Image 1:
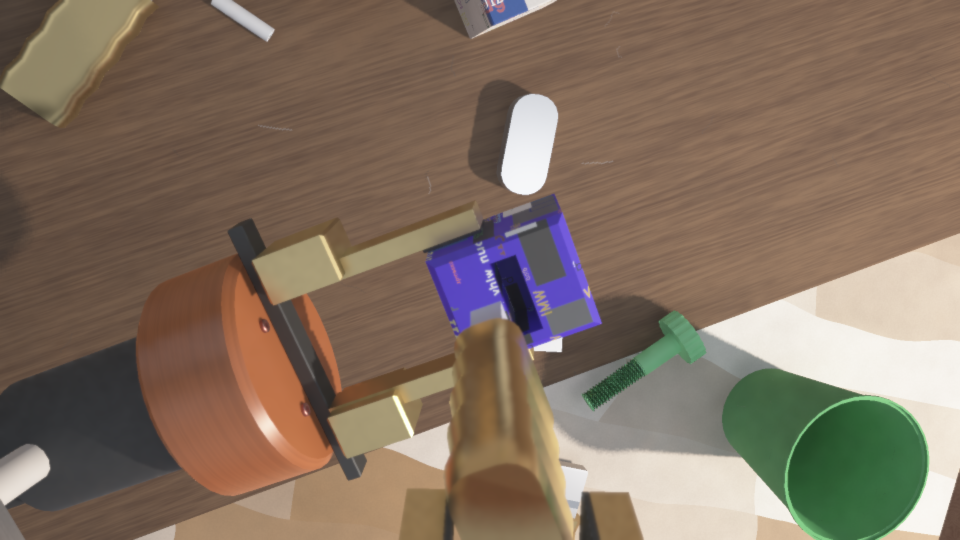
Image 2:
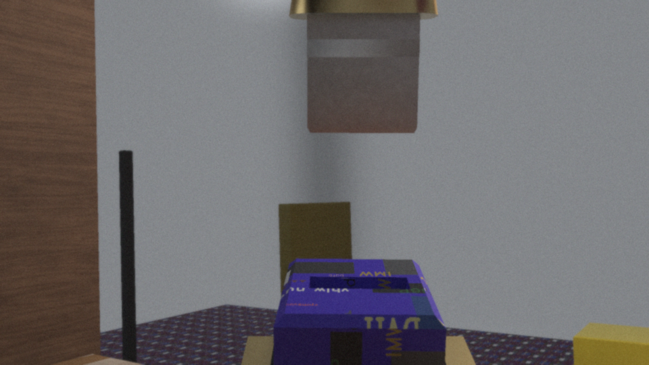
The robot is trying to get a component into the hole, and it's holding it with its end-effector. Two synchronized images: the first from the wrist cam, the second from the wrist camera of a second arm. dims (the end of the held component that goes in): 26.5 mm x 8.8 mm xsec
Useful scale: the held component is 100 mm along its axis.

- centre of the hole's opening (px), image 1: (516, 296)
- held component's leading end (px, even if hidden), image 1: (502, 346)
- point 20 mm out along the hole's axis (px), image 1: (518, 316)
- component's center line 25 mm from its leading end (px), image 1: (504, 381)
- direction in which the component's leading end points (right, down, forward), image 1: [0.00, -0.26, 0.96]
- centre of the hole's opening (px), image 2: (358, 282)
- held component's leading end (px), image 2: (361, 131)
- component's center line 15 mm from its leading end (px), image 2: (362, 70)
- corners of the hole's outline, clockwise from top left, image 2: (310, 276), (406, 277), (410, 289), (308, 288)
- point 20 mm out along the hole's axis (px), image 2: (359, 210)
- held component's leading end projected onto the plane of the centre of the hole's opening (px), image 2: (359, 290)
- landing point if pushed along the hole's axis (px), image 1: (499, 302)

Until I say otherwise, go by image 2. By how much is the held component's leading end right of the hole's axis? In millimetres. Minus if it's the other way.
0.1

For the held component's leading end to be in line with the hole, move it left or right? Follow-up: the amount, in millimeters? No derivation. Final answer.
left, 0.1 mm

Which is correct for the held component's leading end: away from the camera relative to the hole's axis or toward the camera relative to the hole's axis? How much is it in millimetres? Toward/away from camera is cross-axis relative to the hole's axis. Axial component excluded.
toward, 5.8 mm

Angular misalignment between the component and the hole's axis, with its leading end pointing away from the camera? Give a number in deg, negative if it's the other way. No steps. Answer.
0
